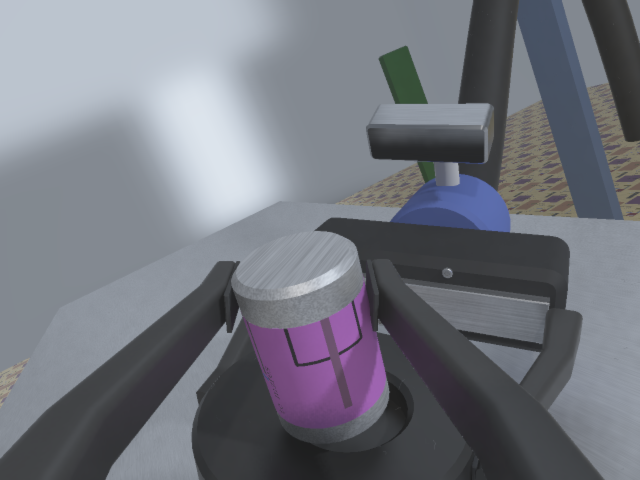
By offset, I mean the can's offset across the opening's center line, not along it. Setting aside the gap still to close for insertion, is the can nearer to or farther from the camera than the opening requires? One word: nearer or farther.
nearer
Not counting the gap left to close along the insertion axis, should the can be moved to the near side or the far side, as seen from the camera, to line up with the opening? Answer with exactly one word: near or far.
far
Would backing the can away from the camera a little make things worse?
No
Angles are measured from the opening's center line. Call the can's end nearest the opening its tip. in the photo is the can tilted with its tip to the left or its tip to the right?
right
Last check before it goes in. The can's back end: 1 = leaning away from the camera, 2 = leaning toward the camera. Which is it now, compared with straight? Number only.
2
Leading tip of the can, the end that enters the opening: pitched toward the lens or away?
Away
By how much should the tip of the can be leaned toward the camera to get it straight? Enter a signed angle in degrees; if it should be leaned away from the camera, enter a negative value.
3°
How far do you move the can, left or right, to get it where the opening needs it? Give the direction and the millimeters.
4.5 mm right
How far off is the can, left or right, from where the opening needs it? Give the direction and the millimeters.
4.5 mm left
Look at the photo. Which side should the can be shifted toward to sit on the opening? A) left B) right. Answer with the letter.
B
